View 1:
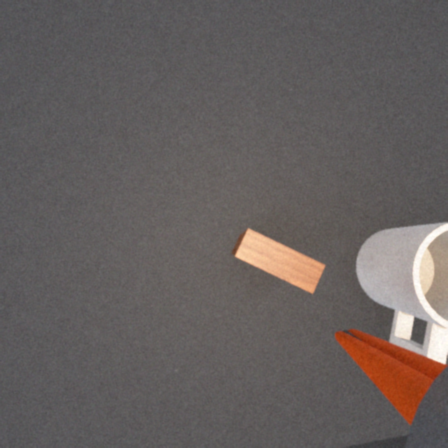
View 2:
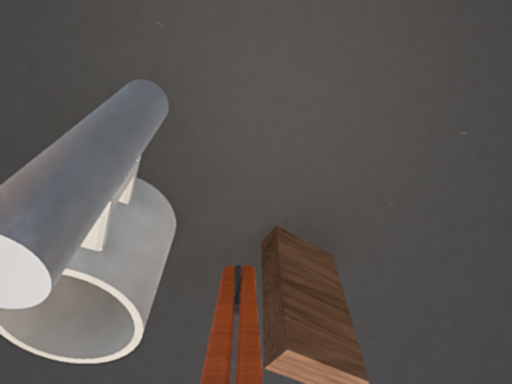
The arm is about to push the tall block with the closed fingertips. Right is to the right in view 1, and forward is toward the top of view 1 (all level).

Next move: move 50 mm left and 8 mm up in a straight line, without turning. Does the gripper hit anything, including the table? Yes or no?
No
